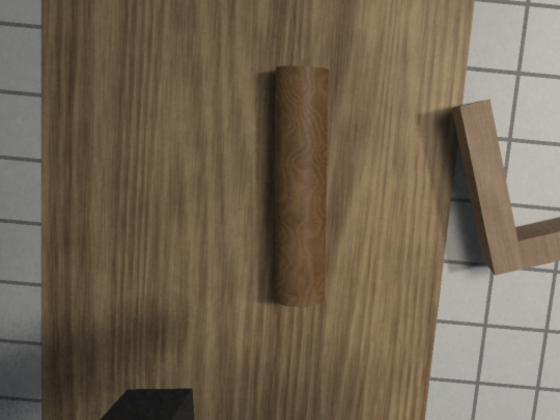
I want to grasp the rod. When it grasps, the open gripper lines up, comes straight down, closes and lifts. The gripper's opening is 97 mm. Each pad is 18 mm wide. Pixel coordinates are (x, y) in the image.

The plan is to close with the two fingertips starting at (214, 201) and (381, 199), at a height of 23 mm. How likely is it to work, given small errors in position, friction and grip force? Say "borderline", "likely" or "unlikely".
borderline
